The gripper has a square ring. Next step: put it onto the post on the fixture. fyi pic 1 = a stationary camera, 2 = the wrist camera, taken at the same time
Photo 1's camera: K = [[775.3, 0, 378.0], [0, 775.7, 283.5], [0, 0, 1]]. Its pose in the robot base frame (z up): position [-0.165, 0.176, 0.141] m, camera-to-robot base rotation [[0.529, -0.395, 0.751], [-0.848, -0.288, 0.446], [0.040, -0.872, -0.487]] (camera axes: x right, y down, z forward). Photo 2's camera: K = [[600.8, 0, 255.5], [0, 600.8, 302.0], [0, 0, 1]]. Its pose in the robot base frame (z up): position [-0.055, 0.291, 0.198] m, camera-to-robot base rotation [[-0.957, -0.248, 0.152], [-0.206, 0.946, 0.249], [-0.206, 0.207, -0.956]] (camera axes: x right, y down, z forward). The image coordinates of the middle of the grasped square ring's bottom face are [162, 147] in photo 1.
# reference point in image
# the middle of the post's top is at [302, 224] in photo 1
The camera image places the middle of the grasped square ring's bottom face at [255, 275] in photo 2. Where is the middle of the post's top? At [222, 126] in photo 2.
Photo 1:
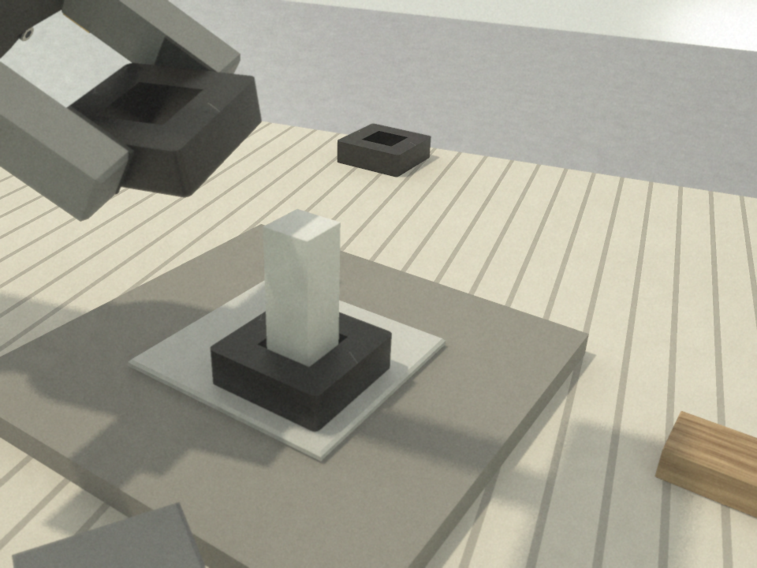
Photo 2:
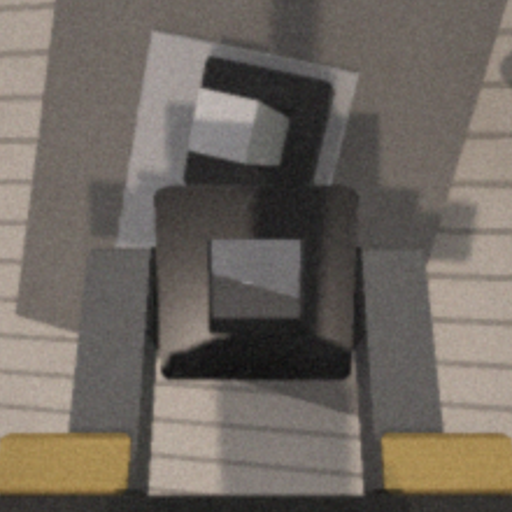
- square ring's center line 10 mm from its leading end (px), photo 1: [152, 110]
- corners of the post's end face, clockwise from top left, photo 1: [262, 226], [297, 208], [340, 222], [307, 241]
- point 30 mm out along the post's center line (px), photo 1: [301, 113]
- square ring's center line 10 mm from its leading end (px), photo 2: [255, 285]
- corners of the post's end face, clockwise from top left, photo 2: [199, 88], [258, 101], [244, 163], [187, 149]
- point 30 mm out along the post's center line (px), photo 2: [181, 114]
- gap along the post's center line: 20.2 mm
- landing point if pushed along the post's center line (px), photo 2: [272, 262]
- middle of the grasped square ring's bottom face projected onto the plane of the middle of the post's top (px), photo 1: [169, 220]
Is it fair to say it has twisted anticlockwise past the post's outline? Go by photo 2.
Yes
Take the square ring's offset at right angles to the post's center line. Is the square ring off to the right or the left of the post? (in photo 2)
It's off to the right.
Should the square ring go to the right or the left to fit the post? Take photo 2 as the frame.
It should go to the left.
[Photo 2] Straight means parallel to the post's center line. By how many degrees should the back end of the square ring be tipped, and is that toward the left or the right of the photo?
11.9°, toward the left.
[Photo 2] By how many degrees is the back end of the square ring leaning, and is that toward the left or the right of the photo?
11.9°, toward the right.
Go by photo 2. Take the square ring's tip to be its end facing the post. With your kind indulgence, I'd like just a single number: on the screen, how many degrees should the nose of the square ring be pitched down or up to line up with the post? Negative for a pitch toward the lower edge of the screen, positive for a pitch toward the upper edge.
-1.6°
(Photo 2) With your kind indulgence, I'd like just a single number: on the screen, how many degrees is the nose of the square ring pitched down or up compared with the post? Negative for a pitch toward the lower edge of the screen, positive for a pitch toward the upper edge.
+1.6°
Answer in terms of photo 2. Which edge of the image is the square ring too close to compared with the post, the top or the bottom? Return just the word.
bottom
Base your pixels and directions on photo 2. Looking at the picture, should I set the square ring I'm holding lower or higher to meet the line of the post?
higher
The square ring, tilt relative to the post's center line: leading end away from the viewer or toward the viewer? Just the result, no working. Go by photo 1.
away
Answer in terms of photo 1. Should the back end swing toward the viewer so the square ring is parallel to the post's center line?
no
